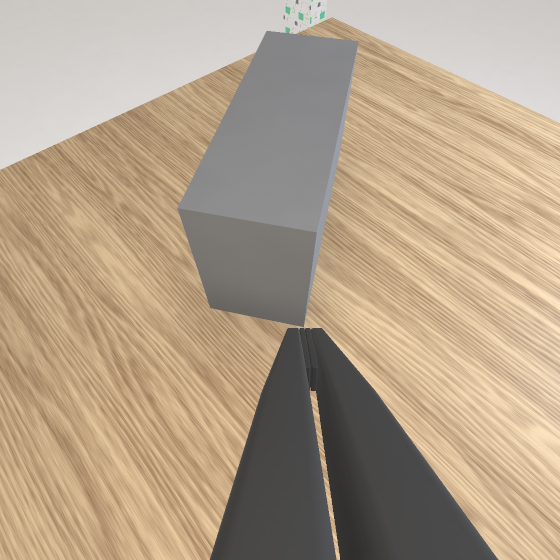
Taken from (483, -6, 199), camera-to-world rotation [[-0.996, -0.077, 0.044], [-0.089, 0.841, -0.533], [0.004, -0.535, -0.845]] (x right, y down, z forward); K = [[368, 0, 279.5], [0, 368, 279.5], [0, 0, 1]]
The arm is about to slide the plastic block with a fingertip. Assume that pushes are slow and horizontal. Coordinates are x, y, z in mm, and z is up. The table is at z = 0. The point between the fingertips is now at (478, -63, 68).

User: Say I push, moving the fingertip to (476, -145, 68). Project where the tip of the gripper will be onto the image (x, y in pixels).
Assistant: (317, 187)

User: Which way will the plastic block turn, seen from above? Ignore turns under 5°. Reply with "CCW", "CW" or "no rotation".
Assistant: CCW

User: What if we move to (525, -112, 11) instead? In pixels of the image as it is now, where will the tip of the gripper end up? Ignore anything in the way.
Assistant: (223, 293)

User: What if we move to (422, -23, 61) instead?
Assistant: (464, 470)
